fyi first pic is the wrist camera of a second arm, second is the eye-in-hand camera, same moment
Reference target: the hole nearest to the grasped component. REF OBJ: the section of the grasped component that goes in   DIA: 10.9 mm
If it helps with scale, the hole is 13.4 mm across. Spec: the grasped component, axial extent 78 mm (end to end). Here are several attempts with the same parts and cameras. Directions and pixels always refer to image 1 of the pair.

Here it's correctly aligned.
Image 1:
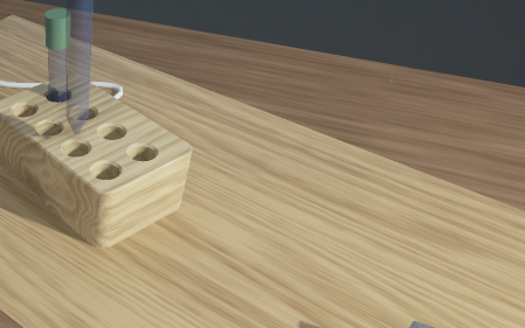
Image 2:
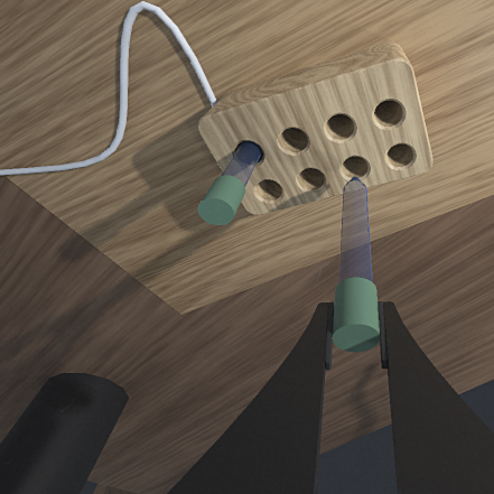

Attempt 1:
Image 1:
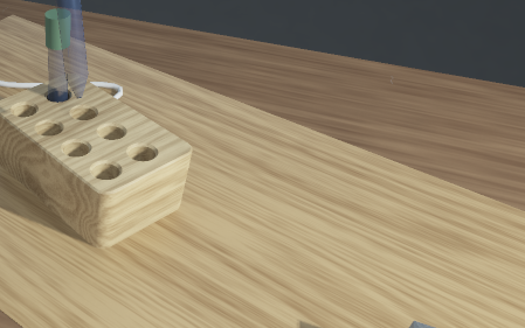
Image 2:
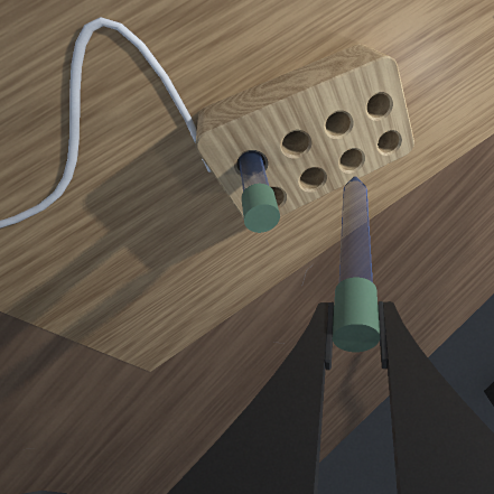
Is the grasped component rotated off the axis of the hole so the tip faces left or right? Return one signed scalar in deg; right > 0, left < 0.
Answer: 8.6
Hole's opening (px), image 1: [76, 147]

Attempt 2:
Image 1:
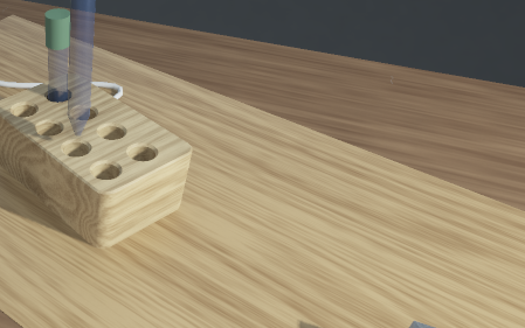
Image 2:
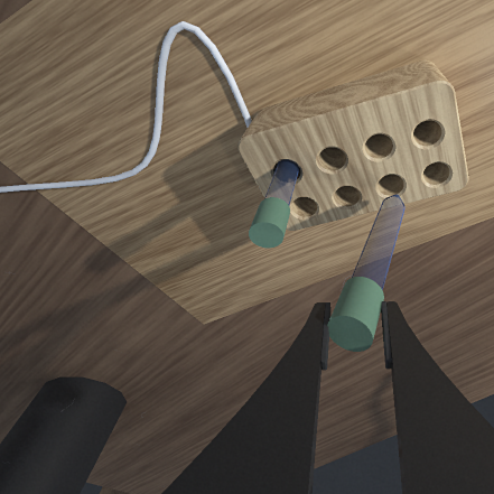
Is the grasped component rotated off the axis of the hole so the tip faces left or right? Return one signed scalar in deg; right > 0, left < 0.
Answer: -0.7
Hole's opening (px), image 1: [76, 147]

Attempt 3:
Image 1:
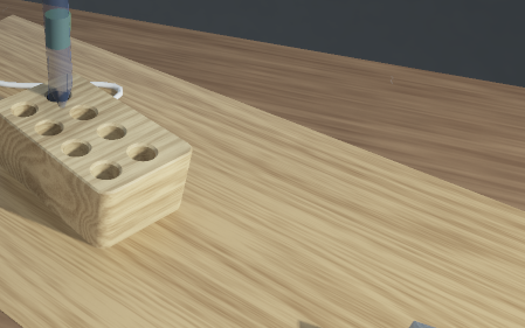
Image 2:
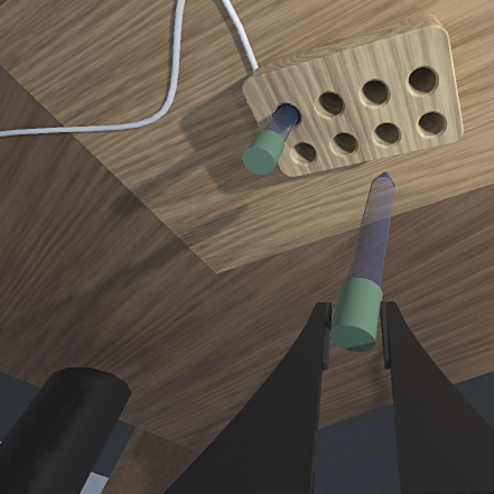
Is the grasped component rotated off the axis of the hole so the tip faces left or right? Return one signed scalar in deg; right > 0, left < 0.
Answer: 3.7
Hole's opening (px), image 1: [76, 147]

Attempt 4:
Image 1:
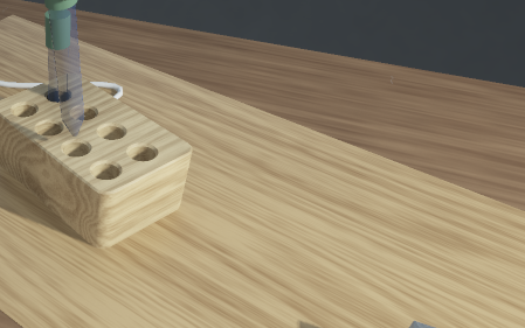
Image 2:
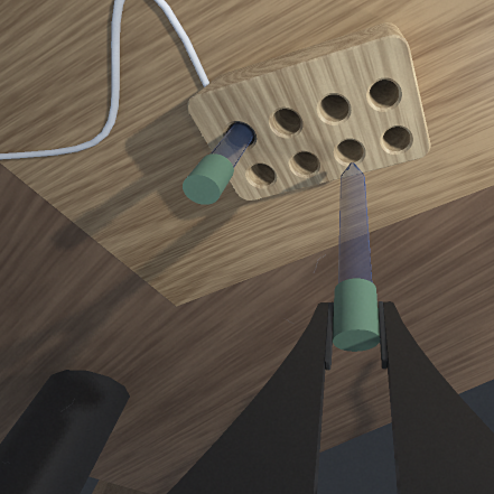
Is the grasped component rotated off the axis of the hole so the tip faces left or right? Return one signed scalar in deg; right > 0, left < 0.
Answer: 6.0
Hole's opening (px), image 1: [76, 147]

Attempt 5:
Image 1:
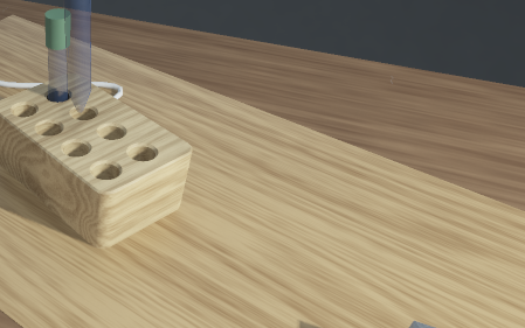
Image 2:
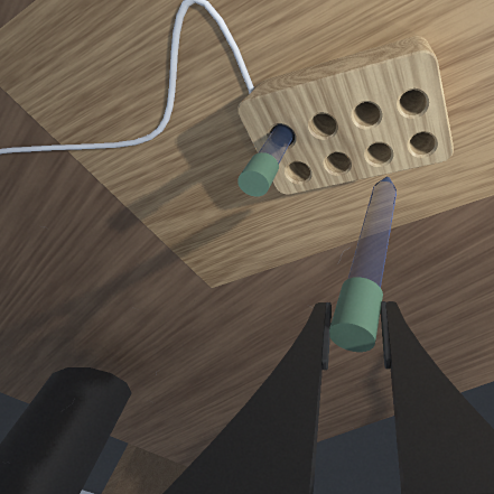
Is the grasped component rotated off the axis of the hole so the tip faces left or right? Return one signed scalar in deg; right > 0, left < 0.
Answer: 3.2
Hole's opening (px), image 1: [76, 147]
